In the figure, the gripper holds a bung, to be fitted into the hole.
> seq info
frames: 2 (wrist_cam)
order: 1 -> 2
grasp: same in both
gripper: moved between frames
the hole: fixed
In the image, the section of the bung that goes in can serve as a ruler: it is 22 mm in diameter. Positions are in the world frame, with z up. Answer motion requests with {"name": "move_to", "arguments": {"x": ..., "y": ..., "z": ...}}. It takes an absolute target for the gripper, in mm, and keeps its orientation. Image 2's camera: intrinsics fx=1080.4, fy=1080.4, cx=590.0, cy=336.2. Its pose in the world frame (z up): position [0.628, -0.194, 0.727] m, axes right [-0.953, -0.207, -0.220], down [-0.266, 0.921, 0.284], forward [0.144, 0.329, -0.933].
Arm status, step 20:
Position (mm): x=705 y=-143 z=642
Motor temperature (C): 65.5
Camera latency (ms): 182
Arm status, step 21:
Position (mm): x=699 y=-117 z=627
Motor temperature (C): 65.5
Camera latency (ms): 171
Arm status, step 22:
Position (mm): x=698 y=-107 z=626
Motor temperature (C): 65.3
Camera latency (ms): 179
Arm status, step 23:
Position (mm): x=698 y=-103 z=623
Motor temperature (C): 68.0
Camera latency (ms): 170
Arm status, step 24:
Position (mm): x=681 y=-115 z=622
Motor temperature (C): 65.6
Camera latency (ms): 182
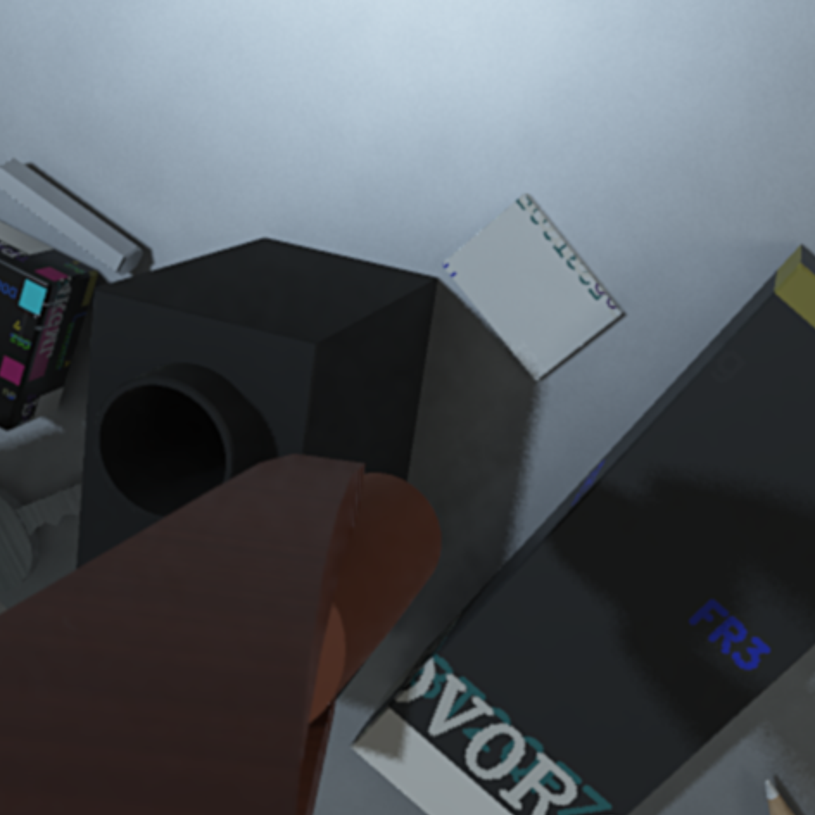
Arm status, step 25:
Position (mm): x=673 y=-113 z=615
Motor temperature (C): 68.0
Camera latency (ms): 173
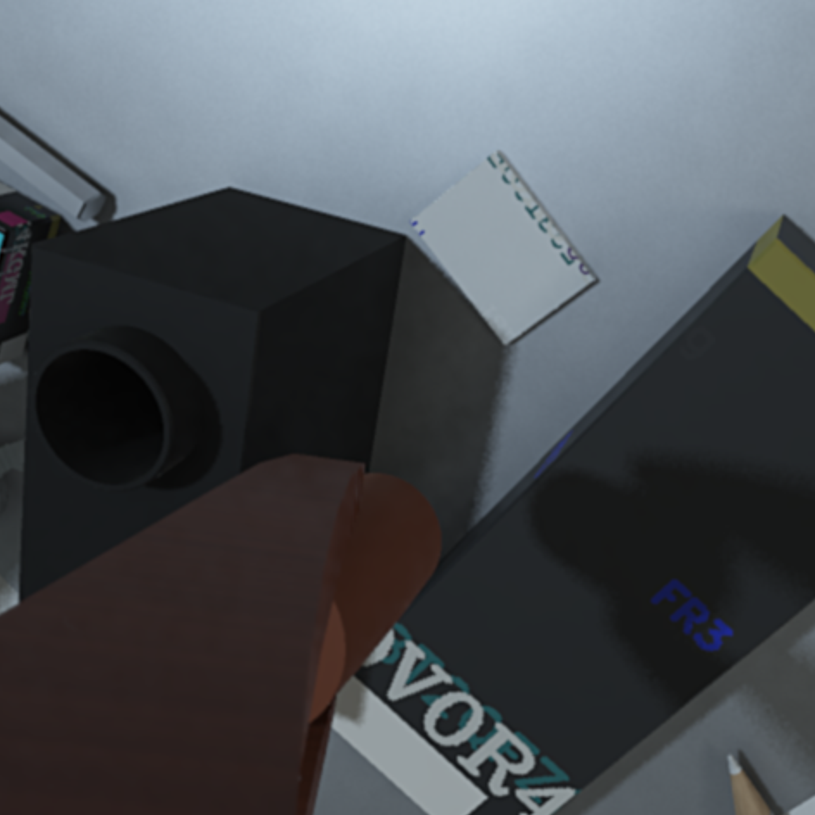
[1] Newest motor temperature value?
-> 68.0 C

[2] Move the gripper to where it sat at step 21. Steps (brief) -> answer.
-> Now at x=673 y=-113 z=615
Move by x=26 y=-4 z=12
x: 673 + 26 = 699
y: -113 - 4 = -117
z: 615 + 12 = 627
=> {"name": "move_to", "arguments": {"x": 699, "y": -117, "z": 627}}

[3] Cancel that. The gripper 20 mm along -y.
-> {"name": "move_to", "arguments": {"x": 673, "y": -133, "z": 615}}
